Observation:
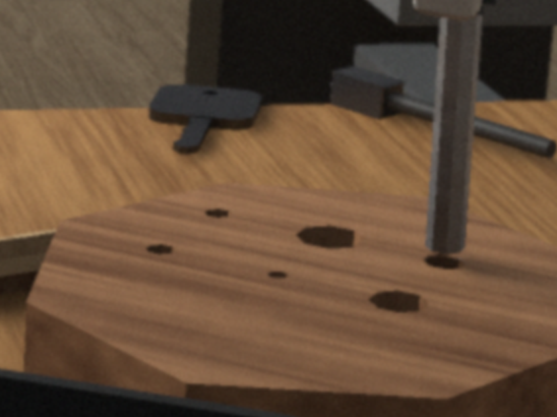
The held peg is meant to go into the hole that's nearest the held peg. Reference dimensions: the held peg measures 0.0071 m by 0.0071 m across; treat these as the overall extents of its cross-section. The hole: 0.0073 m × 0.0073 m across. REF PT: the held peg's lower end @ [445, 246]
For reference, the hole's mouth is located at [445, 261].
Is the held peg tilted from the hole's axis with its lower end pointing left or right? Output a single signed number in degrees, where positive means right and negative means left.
+1

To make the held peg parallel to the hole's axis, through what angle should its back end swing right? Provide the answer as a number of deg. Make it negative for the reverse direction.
+1

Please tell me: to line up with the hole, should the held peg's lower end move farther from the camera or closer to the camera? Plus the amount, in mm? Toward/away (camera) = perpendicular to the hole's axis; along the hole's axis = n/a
0.9 mm closer

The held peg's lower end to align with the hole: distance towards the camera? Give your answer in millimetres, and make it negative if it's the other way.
+0.9

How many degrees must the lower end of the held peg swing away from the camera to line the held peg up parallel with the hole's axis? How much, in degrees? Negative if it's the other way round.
-2

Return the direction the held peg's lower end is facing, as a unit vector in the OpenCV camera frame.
[-0.08, 0.95, 0.30]

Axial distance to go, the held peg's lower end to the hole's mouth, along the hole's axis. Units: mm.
2.6 mm

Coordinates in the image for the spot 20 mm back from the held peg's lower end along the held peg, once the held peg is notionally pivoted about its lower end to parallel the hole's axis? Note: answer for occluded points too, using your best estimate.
[454, 147]

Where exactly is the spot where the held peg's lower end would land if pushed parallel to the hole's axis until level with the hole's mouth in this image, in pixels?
[444, 259]

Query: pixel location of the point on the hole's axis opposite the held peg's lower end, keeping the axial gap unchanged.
[446, 248]
